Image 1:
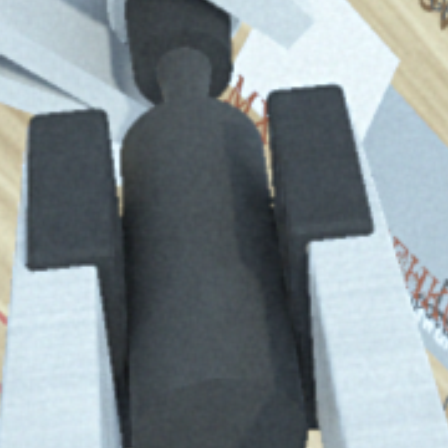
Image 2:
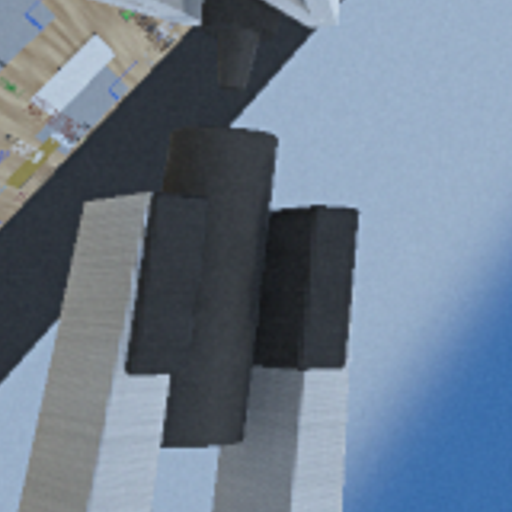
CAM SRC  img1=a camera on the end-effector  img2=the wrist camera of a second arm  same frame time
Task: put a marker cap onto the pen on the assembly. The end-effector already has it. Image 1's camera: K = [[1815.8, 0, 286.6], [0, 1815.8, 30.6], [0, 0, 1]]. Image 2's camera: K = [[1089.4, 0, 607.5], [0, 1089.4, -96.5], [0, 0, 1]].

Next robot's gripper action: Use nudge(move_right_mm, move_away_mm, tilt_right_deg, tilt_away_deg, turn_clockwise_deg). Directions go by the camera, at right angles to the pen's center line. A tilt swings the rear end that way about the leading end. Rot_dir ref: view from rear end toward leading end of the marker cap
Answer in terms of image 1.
nudge(0.0, 0.0, 0, 0, 0)
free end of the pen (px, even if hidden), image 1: (188, 115)
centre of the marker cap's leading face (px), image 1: (191, 153)
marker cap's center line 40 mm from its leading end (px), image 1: (220, 441)
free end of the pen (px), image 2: (231, 88)
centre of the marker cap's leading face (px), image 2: (225, 133)
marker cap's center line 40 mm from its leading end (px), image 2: (185, 440)
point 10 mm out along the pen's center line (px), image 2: (222, 158)
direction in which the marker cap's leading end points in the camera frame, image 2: [0.01, -0.94, 0.35]
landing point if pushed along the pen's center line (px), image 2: (231, 88)
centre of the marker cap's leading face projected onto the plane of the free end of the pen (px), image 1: (188, 116)
